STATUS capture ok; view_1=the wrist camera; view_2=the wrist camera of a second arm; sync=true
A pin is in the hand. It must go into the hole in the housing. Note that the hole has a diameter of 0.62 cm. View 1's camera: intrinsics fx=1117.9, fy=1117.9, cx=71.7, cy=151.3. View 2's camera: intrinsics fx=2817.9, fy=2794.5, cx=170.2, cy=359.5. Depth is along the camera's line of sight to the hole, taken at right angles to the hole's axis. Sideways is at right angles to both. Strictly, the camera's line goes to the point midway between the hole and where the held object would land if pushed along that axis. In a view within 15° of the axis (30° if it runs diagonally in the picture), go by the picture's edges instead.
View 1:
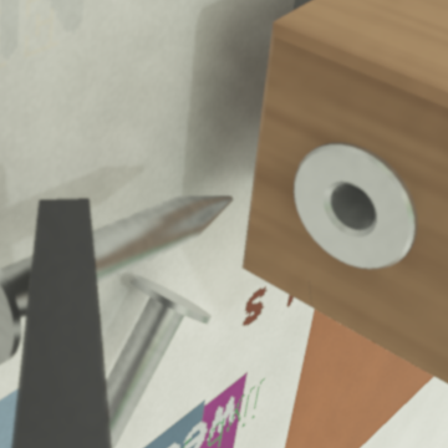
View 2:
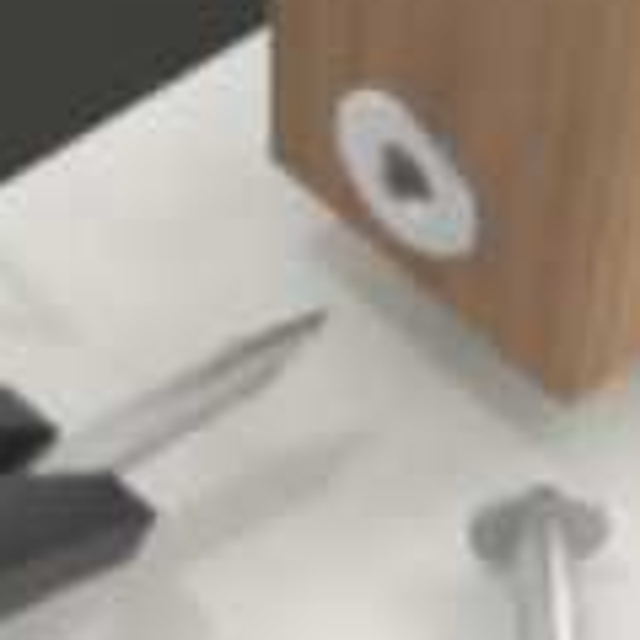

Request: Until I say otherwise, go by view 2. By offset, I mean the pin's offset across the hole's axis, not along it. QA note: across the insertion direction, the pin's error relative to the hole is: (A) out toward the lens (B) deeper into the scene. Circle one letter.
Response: B

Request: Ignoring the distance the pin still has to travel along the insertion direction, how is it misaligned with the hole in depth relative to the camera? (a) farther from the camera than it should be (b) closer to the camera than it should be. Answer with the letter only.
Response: a

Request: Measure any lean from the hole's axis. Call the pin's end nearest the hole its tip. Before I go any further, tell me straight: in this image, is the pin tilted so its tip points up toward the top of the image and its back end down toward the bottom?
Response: No

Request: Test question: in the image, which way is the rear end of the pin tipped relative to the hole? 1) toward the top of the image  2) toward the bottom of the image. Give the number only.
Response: 1

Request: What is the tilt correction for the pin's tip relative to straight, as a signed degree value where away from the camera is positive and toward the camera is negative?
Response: +7°

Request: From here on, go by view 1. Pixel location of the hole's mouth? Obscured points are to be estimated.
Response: (349, 209)

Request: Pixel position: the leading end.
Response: (230, 198)

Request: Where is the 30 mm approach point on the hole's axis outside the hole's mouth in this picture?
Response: (190, 333)

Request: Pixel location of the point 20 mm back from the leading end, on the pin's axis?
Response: (111, 249)

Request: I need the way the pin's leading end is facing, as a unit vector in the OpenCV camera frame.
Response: [0.74, -0.25, 0.62]

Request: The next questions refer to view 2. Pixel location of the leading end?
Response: (327, 313)

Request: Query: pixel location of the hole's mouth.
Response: (401, 177)

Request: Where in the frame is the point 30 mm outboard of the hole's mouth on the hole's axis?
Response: (126, 376)

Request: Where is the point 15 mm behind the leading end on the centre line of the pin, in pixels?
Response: (181, 402)

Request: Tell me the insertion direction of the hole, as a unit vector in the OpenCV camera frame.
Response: [0.75, -0.55, 0.37]

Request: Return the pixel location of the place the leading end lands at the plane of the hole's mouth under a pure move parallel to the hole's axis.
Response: (397, 262)

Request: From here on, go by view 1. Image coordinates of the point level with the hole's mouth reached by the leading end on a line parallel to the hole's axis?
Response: (270, 171)

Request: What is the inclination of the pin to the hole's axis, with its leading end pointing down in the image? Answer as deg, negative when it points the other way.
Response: 8

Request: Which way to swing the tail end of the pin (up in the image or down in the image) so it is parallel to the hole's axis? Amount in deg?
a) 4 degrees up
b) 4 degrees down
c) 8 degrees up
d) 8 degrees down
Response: d

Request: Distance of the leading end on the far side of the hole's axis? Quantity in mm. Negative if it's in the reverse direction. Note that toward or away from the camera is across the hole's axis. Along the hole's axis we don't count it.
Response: 6.7

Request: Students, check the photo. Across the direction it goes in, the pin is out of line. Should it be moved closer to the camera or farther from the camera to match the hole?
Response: Closer
